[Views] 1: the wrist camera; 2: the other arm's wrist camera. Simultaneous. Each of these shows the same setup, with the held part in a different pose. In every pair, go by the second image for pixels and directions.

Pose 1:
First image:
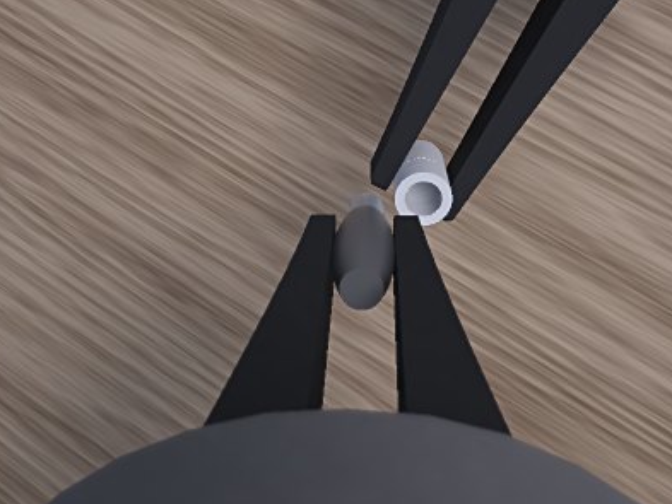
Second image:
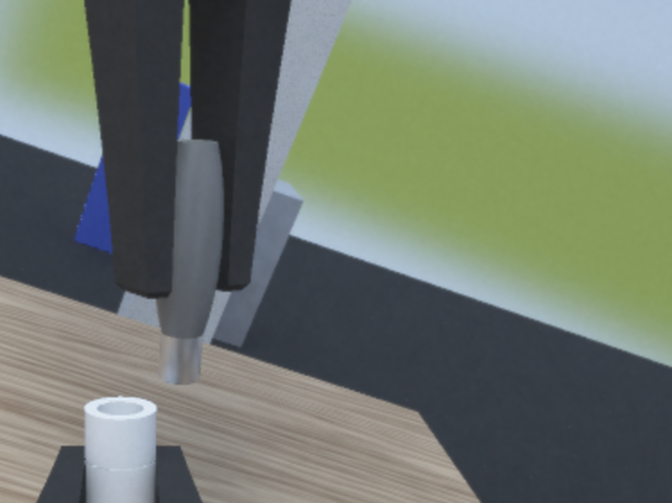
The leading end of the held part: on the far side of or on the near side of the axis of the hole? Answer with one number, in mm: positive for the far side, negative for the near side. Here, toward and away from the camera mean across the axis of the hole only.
+7

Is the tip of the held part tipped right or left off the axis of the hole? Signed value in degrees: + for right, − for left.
-2.9

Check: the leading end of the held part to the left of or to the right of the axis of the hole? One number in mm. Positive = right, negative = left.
+11

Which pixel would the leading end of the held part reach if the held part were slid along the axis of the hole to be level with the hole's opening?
[178, 396]

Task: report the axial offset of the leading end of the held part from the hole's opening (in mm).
4

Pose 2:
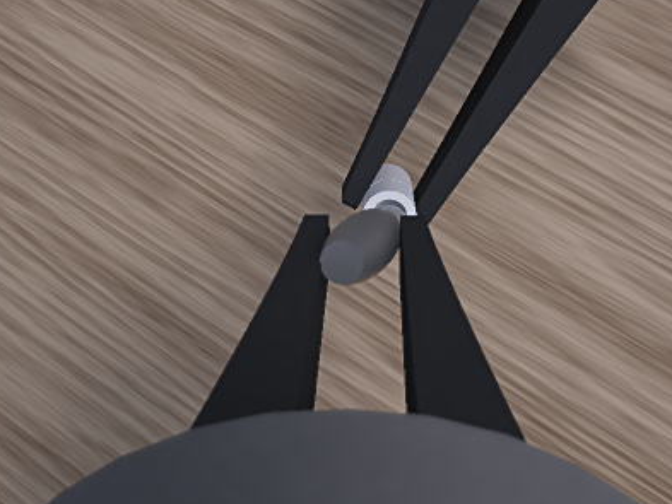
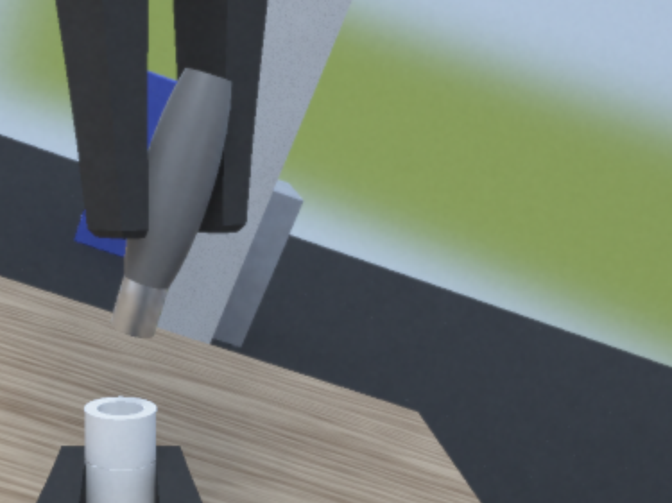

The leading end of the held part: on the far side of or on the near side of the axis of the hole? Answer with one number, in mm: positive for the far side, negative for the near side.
-4

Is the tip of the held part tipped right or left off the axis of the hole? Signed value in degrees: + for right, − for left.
-16.0

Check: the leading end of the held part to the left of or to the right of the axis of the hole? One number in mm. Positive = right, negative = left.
+2

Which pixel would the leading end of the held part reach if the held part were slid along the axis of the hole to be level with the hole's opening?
[131, 414]

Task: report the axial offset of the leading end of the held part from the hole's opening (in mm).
15

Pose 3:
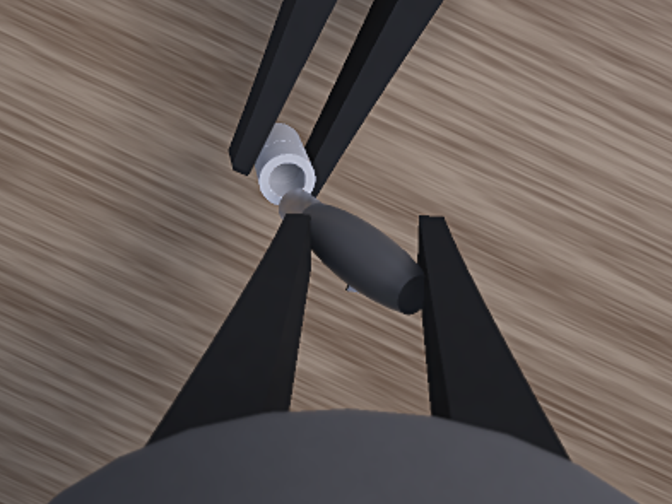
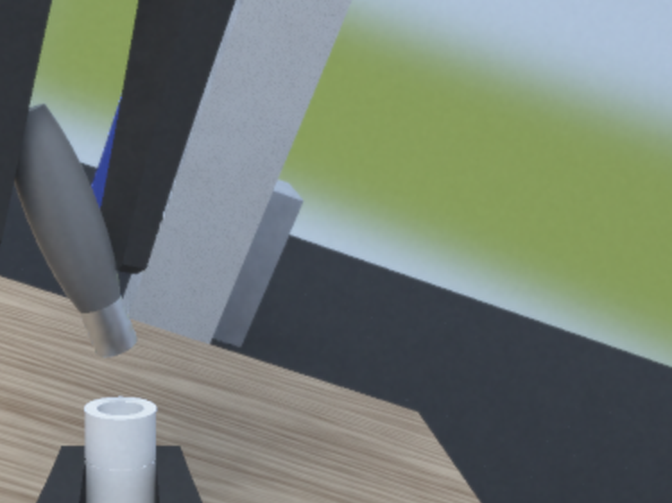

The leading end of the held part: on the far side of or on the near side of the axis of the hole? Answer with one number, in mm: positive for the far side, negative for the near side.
+1

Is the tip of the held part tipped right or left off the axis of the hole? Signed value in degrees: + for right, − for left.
+20.1

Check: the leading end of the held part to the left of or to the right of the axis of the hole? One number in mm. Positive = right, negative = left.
-1

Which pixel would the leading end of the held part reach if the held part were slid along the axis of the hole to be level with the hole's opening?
[117, 405]

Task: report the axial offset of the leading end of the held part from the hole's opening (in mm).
11

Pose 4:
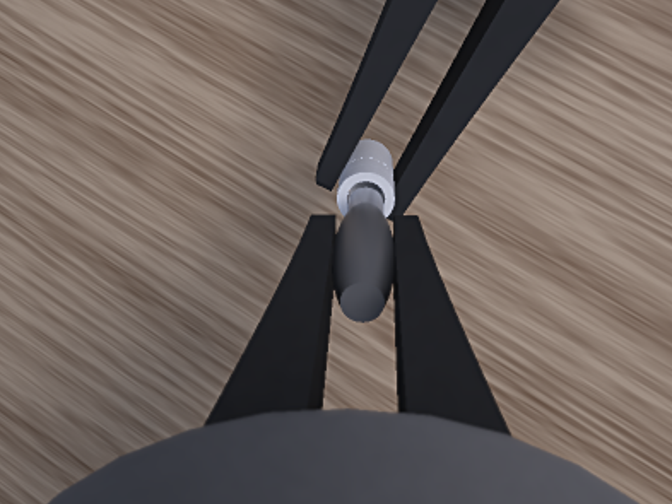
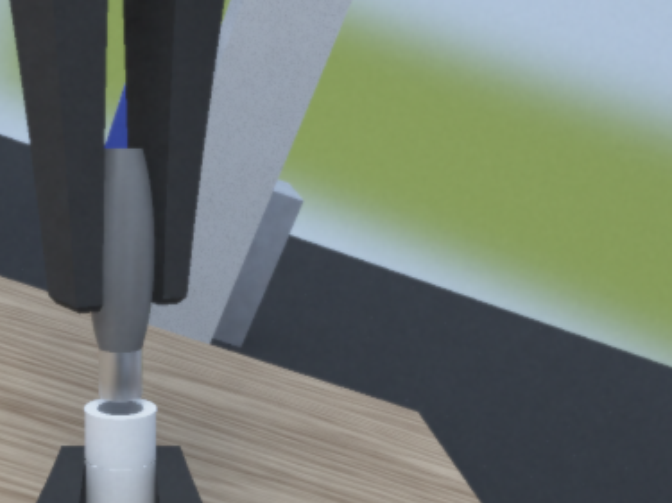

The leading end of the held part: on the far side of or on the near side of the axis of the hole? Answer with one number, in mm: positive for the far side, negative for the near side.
0

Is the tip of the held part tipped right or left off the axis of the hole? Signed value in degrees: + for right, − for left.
0.0

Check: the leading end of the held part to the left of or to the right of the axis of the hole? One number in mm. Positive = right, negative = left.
0

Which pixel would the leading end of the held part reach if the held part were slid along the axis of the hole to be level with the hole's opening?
[120, 407]

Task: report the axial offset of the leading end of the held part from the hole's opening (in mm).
2

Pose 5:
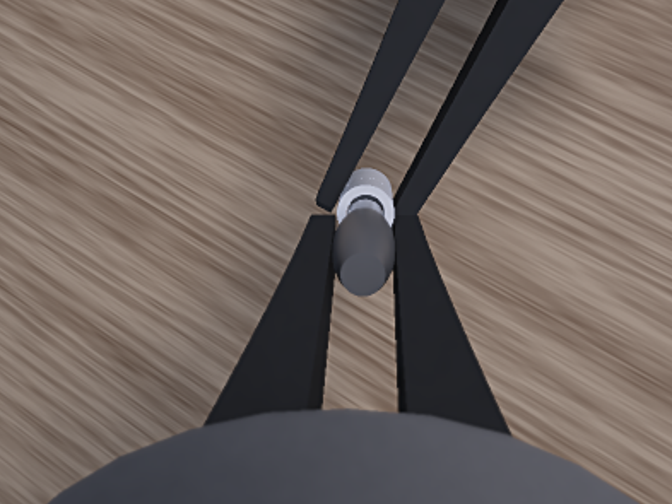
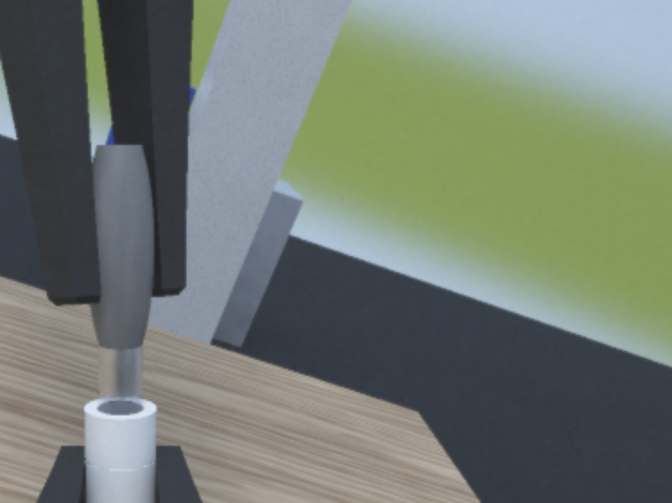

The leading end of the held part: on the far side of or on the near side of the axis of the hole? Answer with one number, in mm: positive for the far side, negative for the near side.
0

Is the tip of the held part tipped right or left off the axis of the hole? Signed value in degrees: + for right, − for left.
+0.2

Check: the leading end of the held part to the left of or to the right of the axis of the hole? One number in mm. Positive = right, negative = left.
0

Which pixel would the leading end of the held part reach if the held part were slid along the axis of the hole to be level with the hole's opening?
[120, 407]

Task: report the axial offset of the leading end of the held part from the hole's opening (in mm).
3
